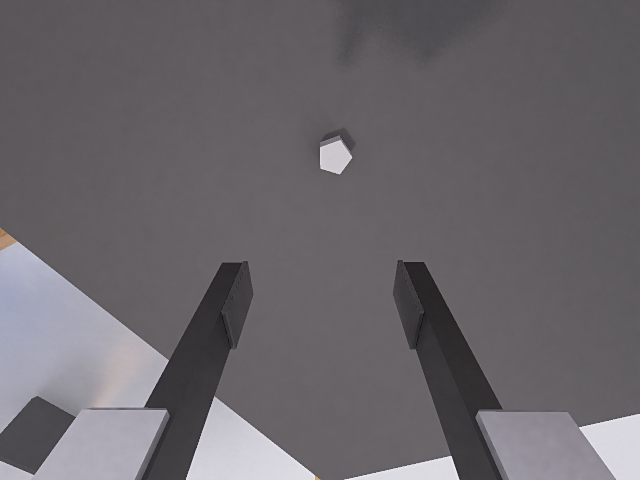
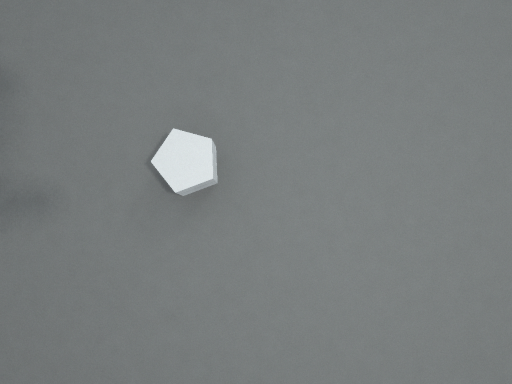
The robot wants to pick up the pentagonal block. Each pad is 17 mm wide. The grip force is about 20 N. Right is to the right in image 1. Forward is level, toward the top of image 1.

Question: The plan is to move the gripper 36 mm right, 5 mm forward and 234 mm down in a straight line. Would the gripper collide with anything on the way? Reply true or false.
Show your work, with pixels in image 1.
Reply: Path of the gripper's tip: (322, 277) to (356, 141)
Height above the table: 225 mm to -9 mm
After 204 mm, a finger hits the pentagonal block at (325, 157).
Answer: true
